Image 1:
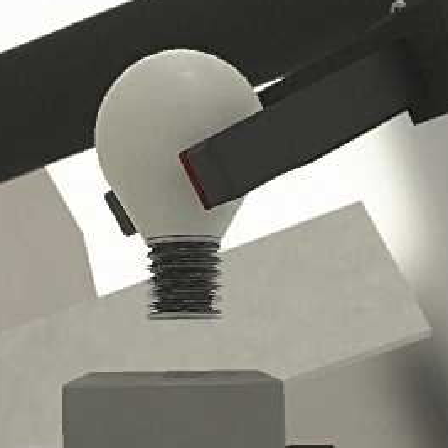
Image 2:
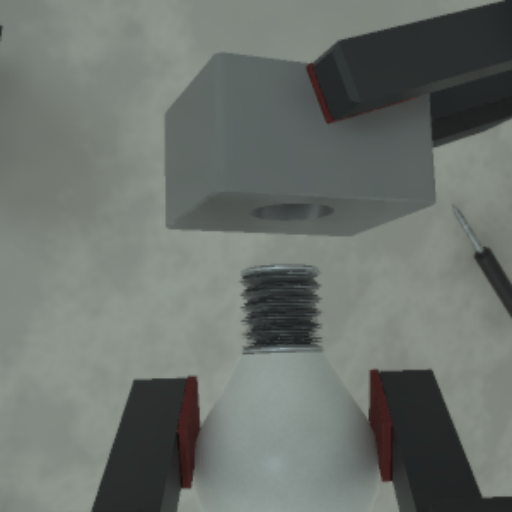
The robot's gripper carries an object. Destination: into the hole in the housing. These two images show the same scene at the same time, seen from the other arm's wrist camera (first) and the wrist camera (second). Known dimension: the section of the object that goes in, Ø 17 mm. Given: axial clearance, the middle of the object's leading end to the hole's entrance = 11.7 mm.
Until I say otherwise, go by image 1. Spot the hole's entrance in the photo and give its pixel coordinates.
[194, 374]
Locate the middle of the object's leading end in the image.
[184, 319]
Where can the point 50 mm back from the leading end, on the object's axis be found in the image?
[179, 85]
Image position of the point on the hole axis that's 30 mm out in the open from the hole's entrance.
[191, 231]
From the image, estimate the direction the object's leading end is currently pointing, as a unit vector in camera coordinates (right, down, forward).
[0.02, 1.00, -0.04]
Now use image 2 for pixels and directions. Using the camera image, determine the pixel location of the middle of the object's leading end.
[280, 269]
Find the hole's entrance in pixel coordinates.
[292, 212]
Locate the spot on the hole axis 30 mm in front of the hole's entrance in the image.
[297, 360]
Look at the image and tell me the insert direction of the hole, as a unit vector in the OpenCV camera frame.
[-0.03, -0.98, 0.19]
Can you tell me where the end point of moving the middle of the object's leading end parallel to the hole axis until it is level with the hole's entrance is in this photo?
[278, 213]
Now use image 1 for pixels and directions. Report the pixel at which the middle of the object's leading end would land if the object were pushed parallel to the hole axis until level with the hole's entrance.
[185, 374]
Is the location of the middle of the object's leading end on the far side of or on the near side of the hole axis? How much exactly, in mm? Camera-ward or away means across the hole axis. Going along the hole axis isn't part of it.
Far side, 2.3 mm
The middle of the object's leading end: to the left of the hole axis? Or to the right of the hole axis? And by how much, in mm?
Left, 1.8 mm
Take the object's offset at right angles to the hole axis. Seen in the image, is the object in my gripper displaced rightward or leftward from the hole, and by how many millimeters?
Leftward, 1.8 mm
